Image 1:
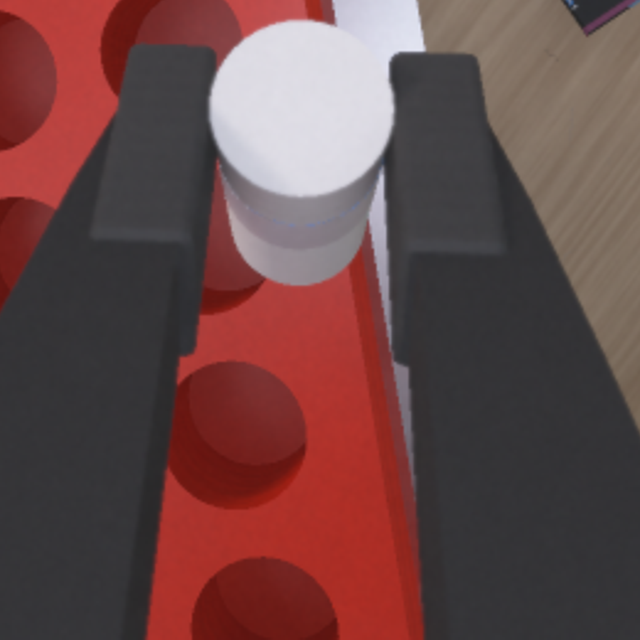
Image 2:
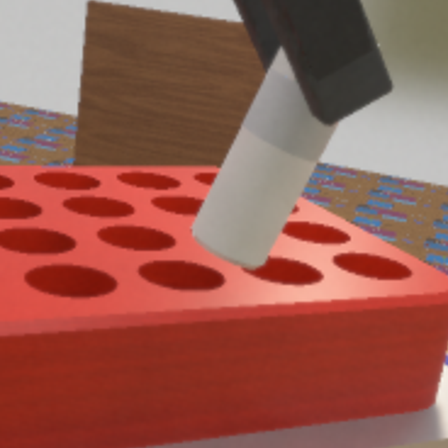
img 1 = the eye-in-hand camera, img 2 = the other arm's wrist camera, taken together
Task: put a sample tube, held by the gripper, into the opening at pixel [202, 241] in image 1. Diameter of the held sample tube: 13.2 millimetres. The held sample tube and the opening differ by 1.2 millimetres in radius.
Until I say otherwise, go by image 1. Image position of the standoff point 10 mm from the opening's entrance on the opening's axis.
(185, 252)

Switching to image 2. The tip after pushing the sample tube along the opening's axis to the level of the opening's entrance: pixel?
(218, 298)

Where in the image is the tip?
(225, 249)

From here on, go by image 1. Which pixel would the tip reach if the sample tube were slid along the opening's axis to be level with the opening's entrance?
(305, 212)

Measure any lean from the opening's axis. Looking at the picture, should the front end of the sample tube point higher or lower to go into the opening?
higher

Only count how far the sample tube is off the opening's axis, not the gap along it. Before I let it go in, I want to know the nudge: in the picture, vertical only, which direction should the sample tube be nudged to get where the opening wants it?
Down

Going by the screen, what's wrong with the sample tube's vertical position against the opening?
It's high

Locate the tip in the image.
(297, 220)

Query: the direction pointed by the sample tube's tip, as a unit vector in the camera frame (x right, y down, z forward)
[0.04, 0.32, 0.95]

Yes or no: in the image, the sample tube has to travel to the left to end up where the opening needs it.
Yes

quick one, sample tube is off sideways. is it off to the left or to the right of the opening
to the right

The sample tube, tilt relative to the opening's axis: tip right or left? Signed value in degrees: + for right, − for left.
-5

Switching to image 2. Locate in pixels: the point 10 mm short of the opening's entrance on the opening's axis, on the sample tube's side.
(188, 220)

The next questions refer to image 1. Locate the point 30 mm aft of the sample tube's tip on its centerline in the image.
(300, 140)

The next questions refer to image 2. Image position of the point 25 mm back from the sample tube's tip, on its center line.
(296, 110)

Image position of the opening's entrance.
(181, 275)
